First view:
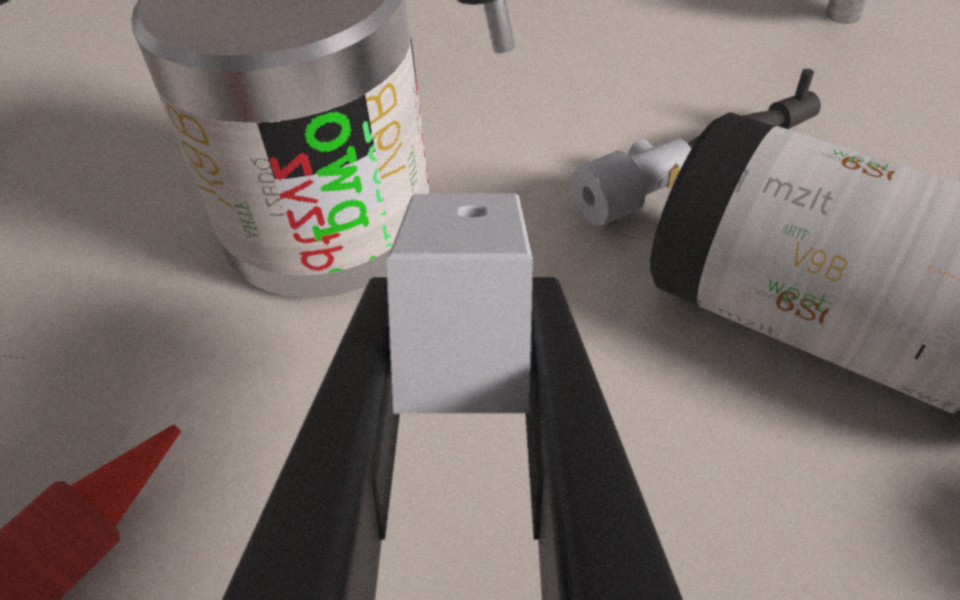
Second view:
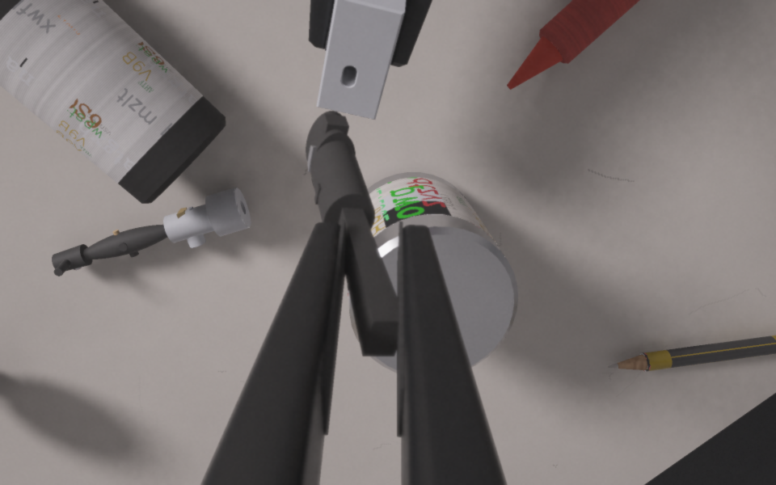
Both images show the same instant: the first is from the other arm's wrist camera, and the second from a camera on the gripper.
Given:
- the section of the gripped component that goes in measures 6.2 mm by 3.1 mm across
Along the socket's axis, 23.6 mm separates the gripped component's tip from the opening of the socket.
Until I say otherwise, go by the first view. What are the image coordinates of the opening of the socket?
(472, 211)
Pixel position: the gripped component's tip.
(504, 46)
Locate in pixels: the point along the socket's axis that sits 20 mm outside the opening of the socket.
(472, 73)
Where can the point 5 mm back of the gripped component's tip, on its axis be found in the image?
(496, 10)
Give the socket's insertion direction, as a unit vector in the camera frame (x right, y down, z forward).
[0.00, 0.94, 0.34]
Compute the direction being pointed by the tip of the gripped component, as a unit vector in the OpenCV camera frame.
[0.23, 0.81, 0.54]
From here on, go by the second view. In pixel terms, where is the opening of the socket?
(349, 76)
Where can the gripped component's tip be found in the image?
(322, 127)
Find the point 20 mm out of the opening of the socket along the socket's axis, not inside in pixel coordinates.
(341, 121)
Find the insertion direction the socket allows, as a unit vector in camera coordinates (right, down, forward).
[0.06, -0.76, 0.65]
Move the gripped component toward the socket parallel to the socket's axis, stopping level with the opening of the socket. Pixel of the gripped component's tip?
(333, 74)
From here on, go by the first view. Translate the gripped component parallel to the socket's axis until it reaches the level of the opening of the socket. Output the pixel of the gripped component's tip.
(502, 210)
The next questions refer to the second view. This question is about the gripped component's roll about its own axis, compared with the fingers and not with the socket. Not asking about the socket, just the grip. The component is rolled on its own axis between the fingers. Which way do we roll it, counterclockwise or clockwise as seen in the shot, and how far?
Counterclockwise, 13°
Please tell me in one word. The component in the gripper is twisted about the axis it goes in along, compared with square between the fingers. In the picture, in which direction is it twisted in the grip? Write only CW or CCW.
CW
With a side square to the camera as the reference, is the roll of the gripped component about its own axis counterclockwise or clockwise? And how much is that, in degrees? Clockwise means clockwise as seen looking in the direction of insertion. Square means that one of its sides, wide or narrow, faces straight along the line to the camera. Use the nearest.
25° clockwise
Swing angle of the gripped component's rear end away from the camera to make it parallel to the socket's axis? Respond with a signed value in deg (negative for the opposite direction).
14
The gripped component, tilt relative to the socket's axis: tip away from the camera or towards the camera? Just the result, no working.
Away
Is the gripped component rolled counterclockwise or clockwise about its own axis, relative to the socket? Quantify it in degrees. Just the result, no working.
2° clockwise
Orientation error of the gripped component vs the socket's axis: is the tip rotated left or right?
Left
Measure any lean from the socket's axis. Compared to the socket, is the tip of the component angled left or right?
Left.
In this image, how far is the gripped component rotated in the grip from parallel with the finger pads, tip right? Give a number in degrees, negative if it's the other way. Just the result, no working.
-13
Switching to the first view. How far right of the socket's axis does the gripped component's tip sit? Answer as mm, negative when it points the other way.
4.6
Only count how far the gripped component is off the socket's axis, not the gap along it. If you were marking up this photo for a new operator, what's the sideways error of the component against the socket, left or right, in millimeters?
Right, 4.6 mm
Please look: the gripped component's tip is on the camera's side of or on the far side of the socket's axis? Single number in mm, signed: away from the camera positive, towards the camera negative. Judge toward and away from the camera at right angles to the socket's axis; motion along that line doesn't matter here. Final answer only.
0.5
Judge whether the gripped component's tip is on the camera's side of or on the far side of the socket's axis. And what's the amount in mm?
0.5 mm to the far side
